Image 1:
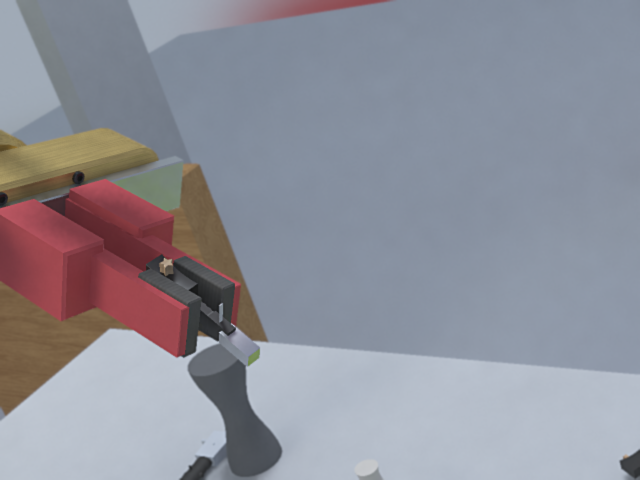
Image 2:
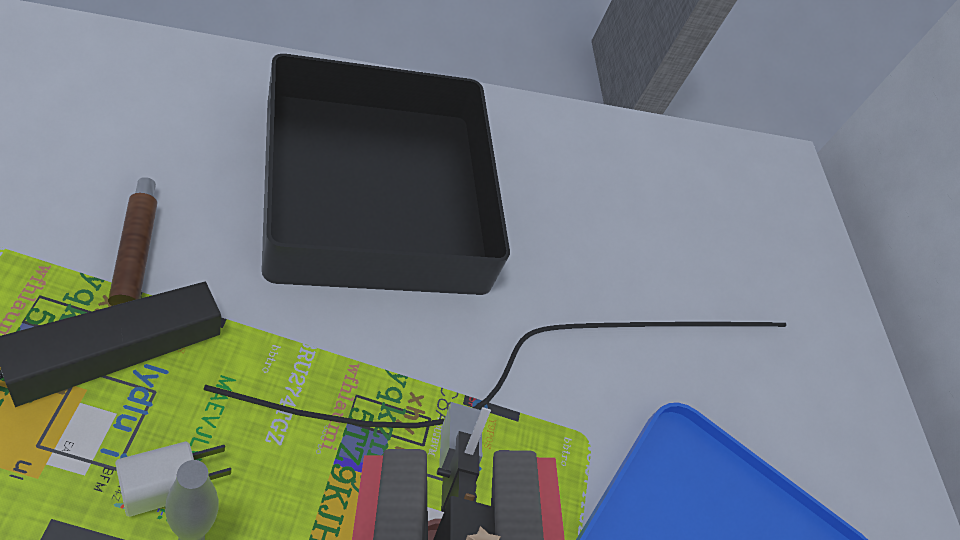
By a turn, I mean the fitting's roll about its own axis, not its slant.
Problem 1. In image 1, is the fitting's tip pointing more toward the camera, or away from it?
toward
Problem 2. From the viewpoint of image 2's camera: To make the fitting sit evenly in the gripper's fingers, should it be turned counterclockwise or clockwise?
counterclockwise
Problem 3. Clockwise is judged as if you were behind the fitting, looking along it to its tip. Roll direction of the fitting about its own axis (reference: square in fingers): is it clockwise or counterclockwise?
clockwise
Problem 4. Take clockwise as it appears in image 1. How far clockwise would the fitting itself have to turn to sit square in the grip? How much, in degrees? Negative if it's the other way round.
17
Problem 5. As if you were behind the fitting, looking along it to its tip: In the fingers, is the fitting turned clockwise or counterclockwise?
clockwise
